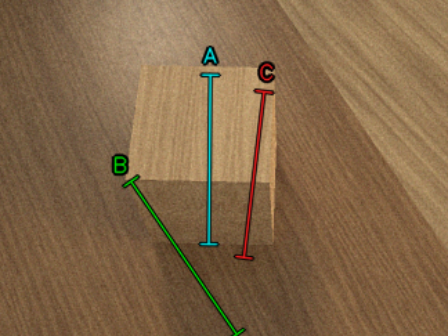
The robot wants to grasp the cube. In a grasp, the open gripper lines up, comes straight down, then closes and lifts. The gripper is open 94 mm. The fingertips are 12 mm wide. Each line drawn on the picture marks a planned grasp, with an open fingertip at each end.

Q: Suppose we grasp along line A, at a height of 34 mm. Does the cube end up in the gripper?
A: Yes
